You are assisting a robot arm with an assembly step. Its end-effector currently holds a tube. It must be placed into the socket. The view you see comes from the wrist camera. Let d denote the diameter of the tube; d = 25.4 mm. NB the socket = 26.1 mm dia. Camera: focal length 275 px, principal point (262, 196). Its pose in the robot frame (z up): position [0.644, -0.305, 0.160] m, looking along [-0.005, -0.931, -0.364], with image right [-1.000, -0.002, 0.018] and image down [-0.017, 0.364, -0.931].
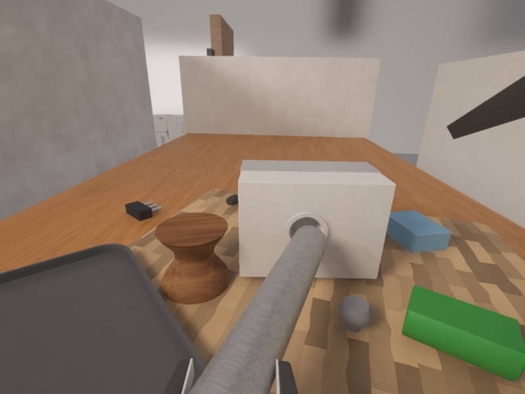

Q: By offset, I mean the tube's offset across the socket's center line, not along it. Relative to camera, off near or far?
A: Near
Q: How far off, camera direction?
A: 1.8 mm too close to the camera.
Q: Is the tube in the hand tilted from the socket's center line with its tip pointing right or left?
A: right
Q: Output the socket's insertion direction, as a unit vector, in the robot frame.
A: [0.00, -1.00, 0.00]
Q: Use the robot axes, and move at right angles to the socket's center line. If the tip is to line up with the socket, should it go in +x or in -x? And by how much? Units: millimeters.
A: 0.5 mm +x
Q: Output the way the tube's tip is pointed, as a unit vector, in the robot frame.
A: [-0.39, -0.92, -0.01]
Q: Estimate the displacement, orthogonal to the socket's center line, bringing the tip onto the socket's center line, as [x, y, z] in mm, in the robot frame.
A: [0.5, 0.0, -2.0]
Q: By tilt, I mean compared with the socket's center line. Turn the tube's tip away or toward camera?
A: toward
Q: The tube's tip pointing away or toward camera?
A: away
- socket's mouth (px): (306, 232)
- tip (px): (310, 240)
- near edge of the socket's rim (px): (302, 219)
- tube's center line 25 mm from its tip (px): (301, 257)
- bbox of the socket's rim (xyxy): [290, 218, 322, 246]
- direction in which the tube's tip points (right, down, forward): [0.39, -0.32, 0.87]
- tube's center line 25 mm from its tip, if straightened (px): (316, 259)
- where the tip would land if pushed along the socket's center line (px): (307, 230)
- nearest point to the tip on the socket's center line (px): (309, 243)
